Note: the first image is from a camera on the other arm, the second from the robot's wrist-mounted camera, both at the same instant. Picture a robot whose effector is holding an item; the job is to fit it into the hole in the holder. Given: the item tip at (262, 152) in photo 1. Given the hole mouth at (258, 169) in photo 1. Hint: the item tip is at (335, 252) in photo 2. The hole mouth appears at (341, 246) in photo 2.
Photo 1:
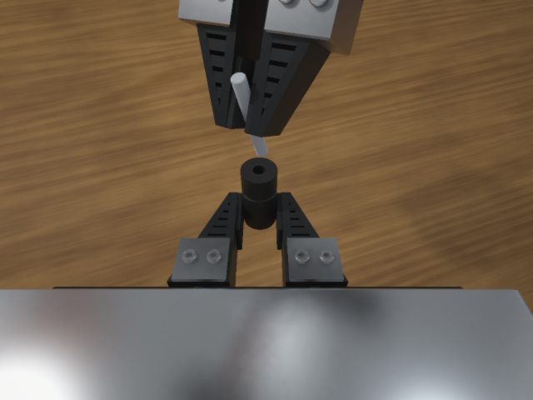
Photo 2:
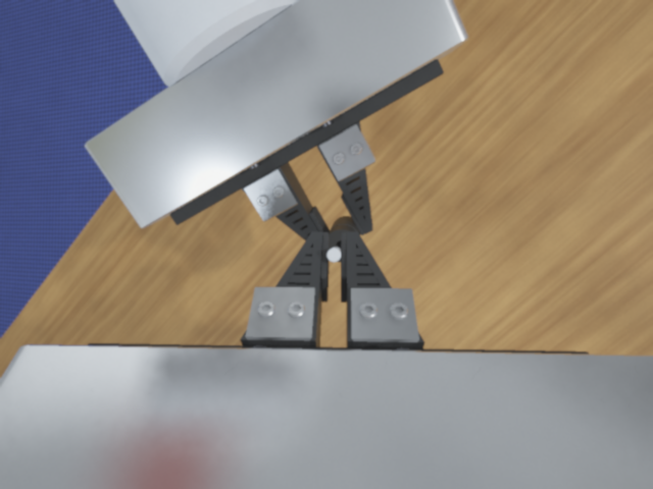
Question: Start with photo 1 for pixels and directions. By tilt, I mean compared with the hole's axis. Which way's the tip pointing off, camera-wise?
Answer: Away from the camera.
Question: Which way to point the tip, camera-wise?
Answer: Toward the camera.
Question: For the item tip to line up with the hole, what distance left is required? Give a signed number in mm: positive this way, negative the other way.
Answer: 1.2
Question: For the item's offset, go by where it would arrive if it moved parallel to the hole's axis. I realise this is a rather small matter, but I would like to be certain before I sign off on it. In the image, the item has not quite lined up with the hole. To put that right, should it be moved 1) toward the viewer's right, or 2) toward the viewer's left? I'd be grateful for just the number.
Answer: 2
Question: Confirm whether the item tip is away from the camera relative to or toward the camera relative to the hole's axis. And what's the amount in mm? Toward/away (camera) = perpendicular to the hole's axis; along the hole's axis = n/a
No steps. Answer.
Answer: 0.7 mm toward
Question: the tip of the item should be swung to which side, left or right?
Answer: left
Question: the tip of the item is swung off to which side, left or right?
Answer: right
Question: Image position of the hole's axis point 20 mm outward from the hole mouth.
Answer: (257, 124)
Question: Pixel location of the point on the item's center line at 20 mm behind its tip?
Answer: (248, 110)
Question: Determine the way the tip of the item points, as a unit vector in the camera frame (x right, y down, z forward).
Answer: [0.19, 0.49, 0.85]
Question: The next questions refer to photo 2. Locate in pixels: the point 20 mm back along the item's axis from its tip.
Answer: (334, 253)
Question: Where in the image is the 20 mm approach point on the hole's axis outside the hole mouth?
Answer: (336, 261)
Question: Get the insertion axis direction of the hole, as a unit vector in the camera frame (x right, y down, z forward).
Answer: [0.12, -0.26, 0.96]
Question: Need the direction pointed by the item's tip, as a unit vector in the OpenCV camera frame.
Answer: [0.04, -0.01, 1.00]
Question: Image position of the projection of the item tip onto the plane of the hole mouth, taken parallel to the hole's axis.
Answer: (337, 246)
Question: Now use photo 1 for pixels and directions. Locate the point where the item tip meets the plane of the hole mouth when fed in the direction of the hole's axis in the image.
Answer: (262, 171)
